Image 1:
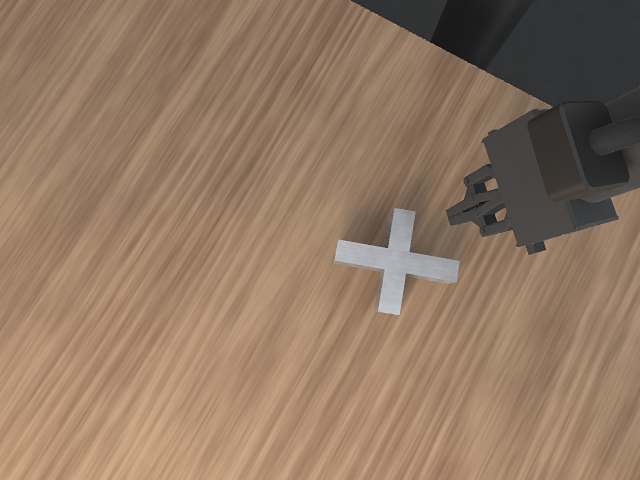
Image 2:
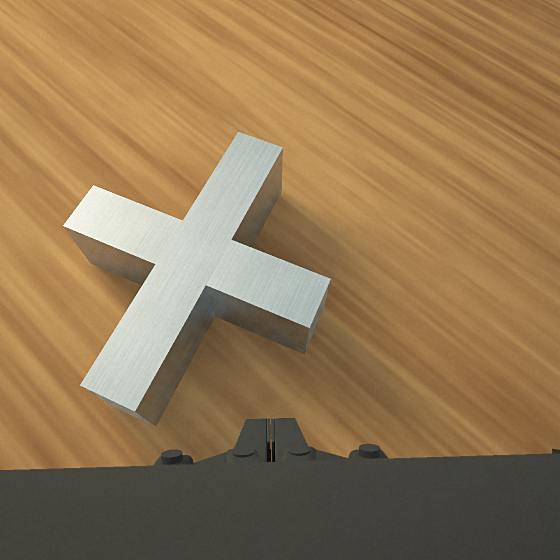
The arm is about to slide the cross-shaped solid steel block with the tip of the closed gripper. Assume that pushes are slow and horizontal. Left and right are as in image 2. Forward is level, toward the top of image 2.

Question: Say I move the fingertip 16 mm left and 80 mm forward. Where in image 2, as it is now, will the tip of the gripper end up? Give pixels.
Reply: (226, 204)

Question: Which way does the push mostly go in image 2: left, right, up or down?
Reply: up

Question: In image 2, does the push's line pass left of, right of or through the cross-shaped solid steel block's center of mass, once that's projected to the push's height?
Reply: Right of it

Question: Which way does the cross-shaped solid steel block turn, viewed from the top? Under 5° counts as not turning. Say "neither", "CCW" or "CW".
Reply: CCW

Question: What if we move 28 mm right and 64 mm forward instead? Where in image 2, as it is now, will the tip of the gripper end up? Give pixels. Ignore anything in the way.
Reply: (355, 245)

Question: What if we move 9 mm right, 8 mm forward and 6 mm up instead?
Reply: (303, 410)
